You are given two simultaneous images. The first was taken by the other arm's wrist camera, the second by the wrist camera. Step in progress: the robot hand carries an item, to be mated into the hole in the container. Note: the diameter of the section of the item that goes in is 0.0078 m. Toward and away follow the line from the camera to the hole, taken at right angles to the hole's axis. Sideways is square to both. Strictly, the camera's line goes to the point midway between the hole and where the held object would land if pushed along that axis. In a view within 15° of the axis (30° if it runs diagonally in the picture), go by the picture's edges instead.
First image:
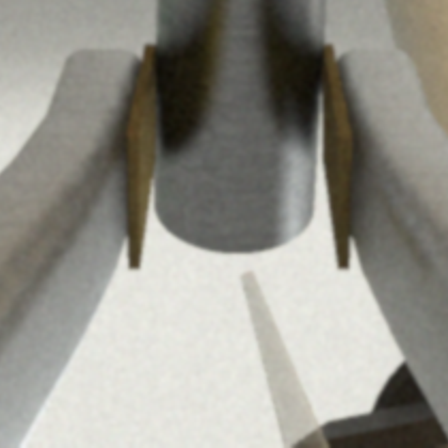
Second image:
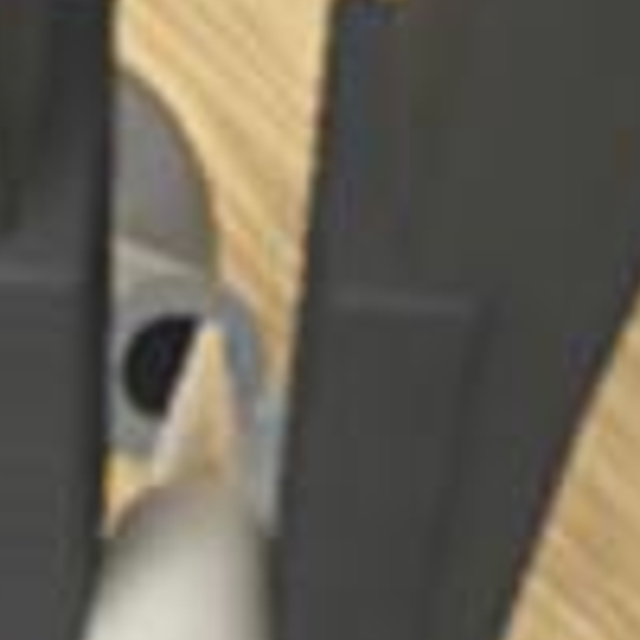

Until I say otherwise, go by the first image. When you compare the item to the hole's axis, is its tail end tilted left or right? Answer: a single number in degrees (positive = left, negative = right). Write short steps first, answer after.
Tip at (247, 274)
10 mm back along its center line: (274, 354)
If it were straight, that would be at (243, 349)
The difference has a component of 30.3 px right
At about 9.19 px/mm, that's 30.3 / 9.19 = 3.3 mm
Its tail end leans asin(3.3 / 10) = 19° that way, so its tip points left
=> -19

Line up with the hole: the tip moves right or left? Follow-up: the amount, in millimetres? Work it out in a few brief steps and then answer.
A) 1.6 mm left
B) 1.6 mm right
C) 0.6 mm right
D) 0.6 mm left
Tip at (247, 274), hole at (234, 203)
Gap along the axis ≈ 12.8 mm
Pushed straight in, it lands at (251, 174)
Its miss has a component of 16.0 px right
Scale that way ≈ 9.76 px/mm
Offset = 16.0 / 9.76 = 1.6 mm
=> A

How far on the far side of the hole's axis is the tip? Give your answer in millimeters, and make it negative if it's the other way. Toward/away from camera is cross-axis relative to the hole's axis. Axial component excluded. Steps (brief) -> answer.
The first image: tip at (247, 274), hole at (234, 203)
The second image: tip at (211, 332), hole at (175, 369)
Let g be the gap along the axis, d the offset away from the first image's camera, and s the offset to the right in the first image
s ≈ 1.6 mm
In the first image it looks 7.4 mm out along the axis: 0.81 g - 0.58 d = 7.4
In the second image it looks -3.9 mm across the axis (down is positive): -0.89 d + 0.45 s = -3.9
Solving: g = 12.9 mm, d = 5.2 mm
=> +5.2

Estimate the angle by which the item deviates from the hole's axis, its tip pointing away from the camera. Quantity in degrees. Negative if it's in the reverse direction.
+9

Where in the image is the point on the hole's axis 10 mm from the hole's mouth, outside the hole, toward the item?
(231, 284)

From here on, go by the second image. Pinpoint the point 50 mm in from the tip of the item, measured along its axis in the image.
(187, 578)

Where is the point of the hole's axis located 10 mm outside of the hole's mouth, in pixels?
(213, 391)

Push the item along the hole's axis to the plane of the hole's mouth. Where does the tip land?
(161, 307)
